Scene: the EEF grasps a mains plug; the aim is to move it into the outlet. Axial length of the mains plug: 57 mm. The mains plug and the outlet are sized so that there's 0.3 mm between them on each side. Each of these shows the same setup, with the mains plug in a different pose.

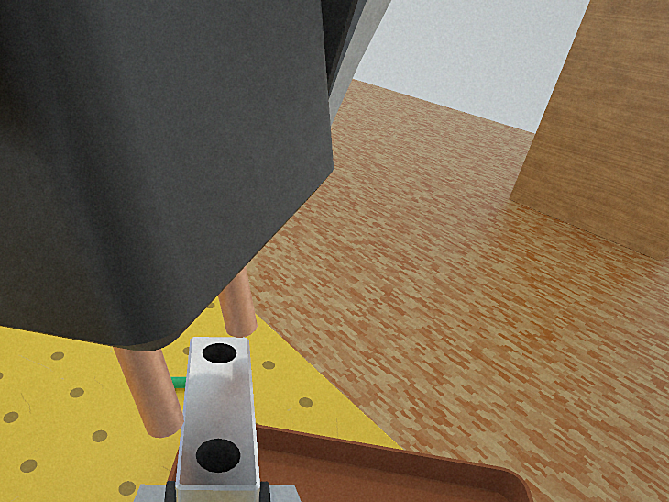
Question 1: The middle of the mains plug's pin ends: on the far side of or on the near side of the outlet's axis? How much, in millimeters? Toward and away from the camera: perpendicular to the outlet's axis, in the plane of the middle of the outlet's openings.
1.3 mm to the far side
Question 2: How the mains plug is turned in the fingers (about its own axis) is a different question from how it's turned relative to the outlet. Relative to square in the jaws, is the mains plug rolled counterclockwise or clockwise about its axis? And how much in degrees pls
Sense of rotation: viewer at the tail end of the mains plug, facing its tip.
3° counterclockwise
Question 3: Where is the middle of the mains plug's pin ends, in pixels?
[208, 373]
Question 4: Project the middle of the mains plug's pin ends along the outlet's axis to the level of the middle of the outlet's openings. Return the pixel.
[208, 390]

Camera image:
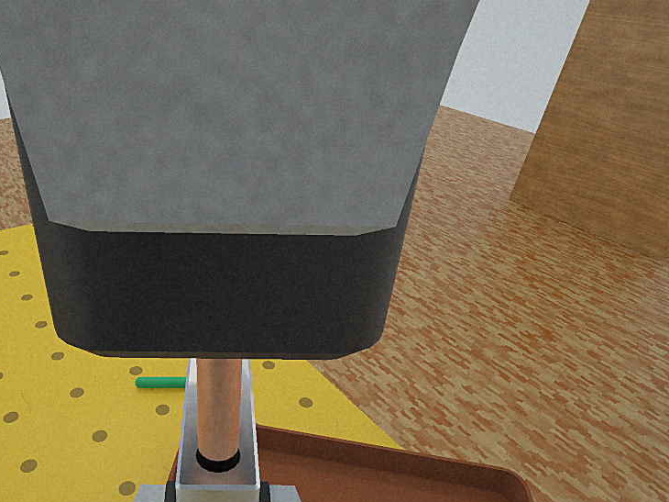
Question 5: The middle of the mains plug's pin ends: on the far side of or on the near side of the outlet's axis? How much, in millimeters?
0.0 mm
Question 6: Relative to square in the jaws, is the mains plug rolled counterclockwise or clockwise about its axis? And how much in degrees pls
0°
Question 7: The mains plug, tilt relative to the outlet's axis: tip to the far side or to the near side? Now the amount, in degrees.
0°
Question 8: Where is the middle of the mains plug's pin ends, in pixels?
[218, 392]
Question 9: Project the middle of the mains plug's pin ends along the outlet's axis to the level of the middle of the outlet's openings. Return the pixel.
[218, 397]

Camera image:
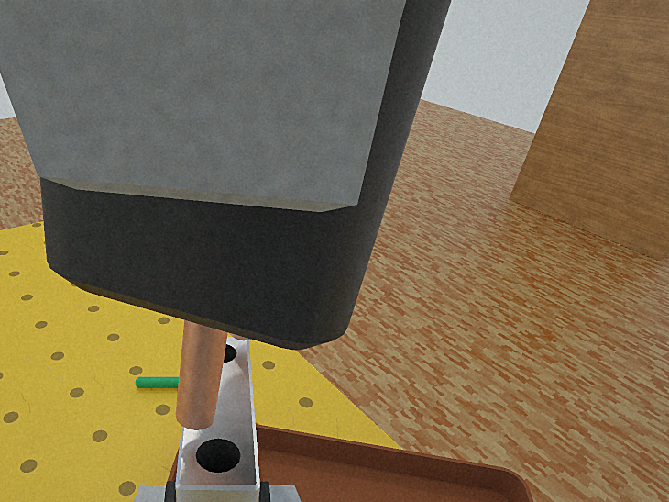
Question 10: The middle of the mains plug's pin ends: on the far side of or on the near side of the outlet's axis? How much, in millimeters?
2.4 mm to the far side
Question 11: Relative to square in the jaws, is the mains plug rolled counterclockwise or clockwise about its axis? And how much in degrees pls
5° clockwise
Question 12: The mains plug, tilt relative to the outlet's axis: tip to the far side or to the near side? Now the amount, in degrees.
0°
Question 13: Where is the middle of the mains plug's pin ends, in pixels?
[221, 371]
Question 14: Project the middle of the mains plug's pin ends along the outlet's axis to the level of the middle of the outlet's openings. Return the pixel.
[221, 385]

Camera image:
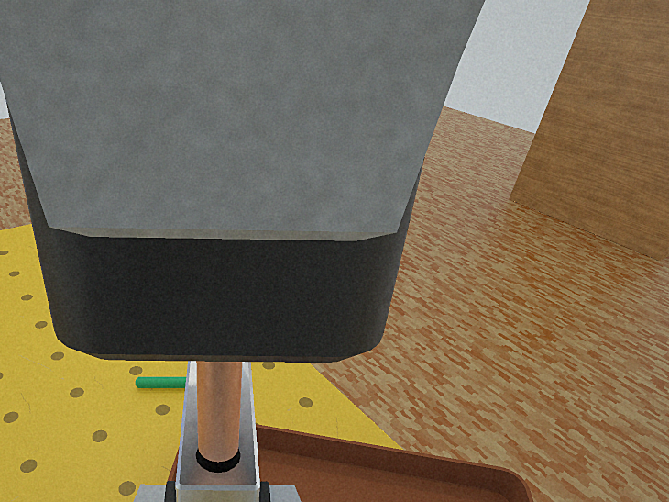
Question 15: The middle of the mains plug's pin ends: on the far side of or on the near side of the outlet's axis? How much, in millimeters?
0.0 mm
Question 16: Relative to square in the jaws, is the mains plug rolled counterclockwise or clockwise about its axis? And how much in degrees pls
0°
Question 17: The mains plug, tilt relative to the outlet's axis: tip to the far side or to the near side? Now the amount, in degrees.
0°
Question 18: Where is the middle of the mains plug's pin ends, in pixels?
[219, 392]
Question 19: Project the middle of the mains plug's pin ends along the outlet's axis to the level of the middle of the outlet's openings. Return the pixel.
[218, 397]

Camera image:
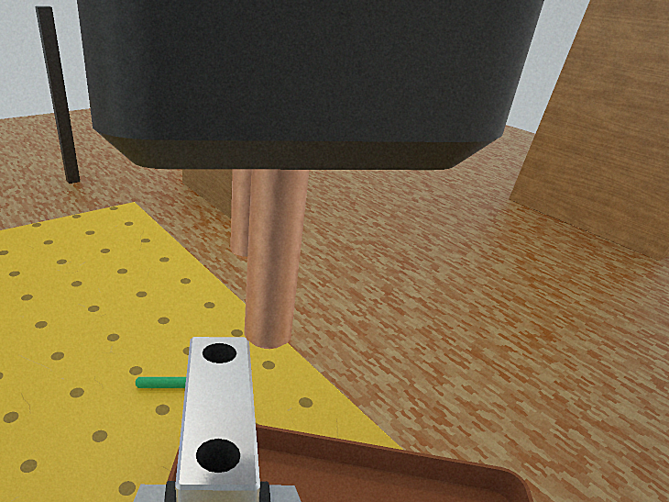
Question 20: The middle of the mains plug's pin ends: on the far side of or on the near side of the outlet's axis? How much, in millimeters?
0.5 mm to the far side
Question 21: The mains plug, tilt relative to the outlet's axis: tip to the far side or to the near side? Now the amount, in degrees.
0°
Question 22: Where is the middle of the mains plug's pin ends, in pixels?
[256, 289]
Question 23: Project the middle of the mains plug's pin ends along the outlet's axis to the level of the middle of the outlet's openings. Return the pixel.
[249, 396]

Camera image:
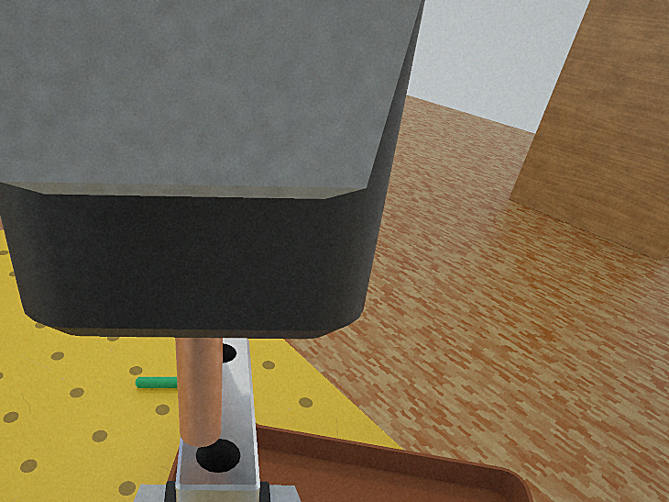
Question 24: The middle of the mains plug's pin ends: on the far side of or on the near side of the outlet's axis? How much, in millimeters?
0.0 mm
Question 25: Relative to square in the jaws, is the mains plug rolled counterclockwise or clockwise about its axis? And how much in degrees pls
0°
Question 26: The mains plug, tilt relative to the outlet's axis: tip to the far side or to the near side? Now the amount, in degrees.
0°
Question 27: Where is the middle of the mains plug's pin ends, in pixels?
[203, 378]
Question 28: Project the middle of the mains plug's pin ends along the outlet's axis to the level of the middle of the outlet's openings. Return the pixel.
[203, 397]

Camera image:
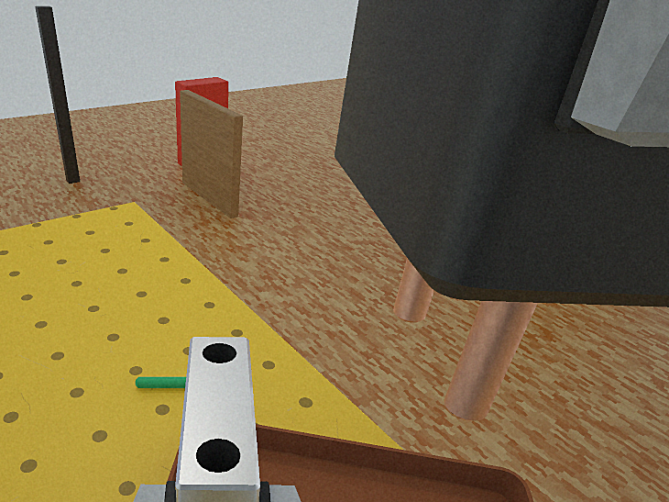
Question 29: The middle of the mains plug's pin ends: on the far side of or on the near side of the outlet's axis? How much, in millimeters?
8.6 mm to the far side
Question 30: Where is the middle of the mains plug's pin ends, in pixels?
[432, 356]
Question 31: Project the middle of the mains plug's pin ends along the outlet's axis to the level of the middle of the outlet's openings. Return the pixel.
[422, 391]

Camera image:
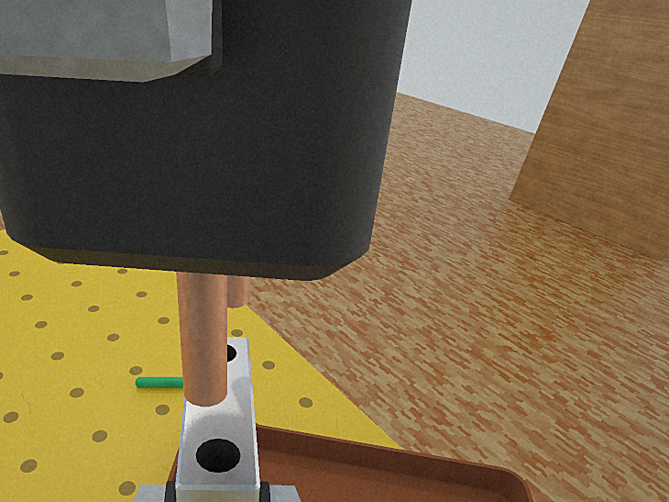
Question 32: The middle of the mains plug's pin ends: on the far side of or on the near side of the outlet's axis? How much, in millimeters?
0.0 mm
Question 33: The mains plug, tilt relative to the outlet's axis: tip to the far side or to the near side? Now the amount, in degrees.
0°
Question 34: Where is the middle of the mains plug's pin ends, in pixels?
[221, 342]
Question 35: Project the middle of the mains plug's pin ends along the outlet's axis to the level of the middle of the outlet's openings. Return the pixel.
[220, 397]
